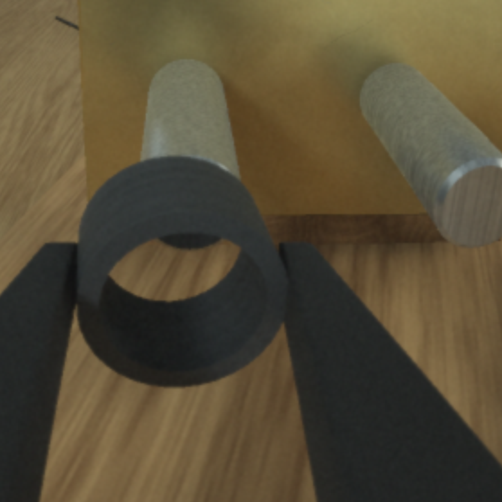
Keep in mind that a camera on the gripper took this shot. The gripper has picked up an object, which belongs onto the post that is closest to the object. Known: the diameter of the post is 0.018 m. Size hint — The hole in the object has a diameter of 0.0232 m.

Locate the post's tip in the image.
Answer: [190, 208]
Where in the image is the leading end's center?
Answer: [170, 240]
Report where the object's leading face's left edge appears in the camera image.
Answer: [78, 245]
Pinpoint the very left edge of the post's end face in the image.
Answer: [142, 208]
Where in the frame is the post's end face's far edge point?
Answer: [190, 249]
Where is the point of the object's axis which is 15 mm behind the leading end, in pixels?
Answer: [181, 293]
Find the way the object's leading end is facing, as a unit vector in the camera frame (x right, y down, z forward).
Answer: [-0.11, -0.42, 0.90]
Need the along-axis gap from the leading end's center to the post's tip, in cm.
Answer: 0.6 cm
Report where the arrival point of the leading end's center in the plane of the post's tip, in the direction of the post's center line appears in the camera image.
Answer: [171, 221]
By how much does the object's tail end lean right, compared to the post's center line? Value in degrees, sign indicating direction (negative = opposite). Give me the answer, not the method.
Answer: 6
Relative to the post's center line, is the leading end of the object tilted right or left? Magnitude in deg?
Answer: left, 6°
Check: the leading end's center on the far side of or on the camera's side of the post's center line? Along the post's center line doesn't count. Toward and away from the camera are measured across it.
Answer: far side
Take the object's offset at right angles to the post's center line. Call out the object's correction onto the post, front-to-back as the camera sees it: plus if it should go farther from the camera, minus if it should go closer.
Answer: -2 mm
